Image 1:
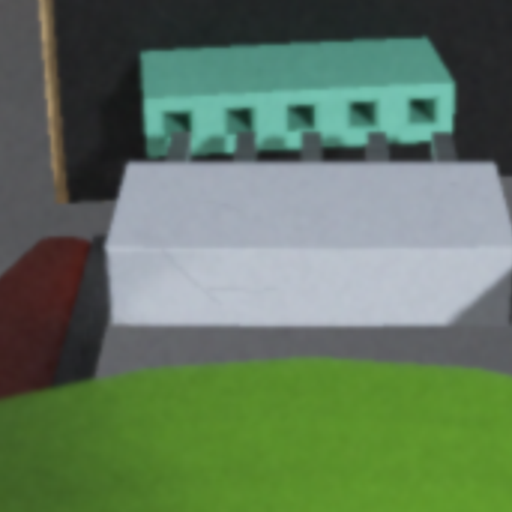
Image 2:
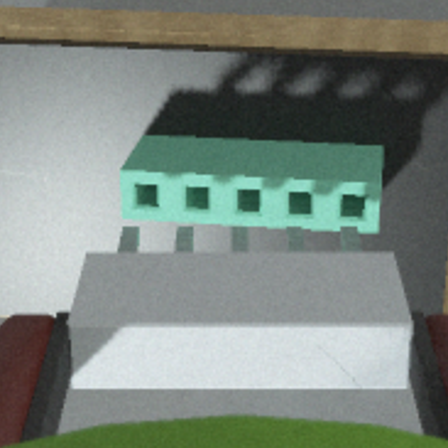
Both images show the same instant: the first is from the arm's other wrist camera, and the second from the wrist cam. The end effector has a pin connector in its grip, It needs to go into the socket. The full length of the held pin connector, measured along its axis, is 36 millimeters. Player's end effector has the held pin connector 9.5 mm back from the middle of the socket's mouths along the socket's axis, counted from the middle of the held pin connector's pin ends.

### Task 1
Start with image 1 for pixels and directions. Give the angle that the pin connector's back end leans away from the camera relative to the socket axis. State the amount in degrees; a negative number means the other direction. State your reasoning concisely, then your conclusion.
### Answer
Leading end at [311, 140]
30 mm back along its center line: [311, 258]
If it were straight, that would be at [350, 259]
The difference has a component of 11.9 px closer to the camera
At about 8.27 px/mm, that's 11.9 / 8.27 = 1.4 mm
Its back end leans asin(1.4 / 30) = 3° that way, so its leading end points farther from the camera
=> -3
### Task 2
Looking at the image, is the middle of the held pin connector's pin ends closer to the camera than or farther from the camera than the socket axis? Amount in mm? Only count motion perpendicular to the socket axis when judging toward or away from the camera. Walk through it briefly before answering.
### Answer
Image 1: leading end at [311, 140], socket at [301, 119]
Image 2: leading end at [239, 233], socket at [248, 201]
Let g be the gap along the axis, d the offset away from image 1's camera, and s the offset to the right in image 1
s ≈ 0.3 mm
In image 1 it looks 2.9 mm out along the axis: 0.42 g + 0.91 d = 2.9
In image 2 it looks 4.8 mm out along the axis: 0.39 g - 0.76 d + 0.52 s = 4.8
Solving: g = 9.5 mm, d = -1.2 mm
=> 1.2 mm closer
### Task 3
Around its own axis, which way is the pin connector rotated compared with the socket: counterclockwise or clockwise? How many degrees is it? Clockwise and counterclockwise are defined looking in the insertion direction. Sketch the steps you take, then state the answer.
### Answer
Across its leading end, its midline runs from [171, 141] to [450, 141]
Matched to the socket, that would run from [171, 141] to [450, 141]
So it's rolled about 0°
=> 0 degrees
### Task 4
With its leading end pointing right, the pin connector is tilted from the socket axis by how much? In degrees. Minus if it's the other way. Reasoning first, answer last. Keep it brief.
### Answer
Leading end at [311, 140]
30 mm back along its center line: [311, 258]
If it were straight, that would be at [350, 259]
The difference has a component of 37.0 px left
At about 9.59 px/mm, that's 37.0 / 9.59 = 3.9 mm
Its back end leans asin(3.9 / 30) = 7° that way, so its leading end points right
=> 7
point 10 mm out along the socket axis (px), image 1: [312, 151]
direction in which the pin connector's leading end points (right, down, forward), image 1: [0.00, -0.45, 0.89]
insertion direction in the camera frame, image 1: [-0.14, -0.45, 0.88]
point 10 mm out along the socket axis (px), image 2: [239, 227]
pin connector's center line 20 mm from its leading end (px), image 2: [239, 295]
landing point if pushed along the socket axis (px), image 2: [248, 209]
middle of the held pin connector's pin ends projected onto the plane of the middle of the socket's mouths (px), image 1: [301, 110]
